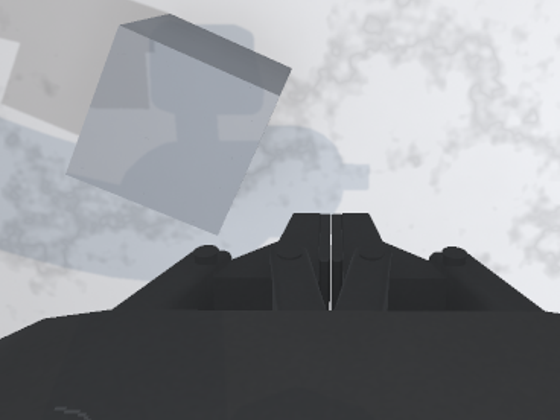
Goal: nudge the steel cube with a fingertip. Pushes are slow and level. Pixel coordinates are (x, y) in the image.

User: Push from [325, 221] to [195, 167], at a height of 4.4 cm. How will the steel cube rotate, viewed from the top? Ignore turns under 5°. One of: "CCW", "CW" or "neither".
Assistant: CW
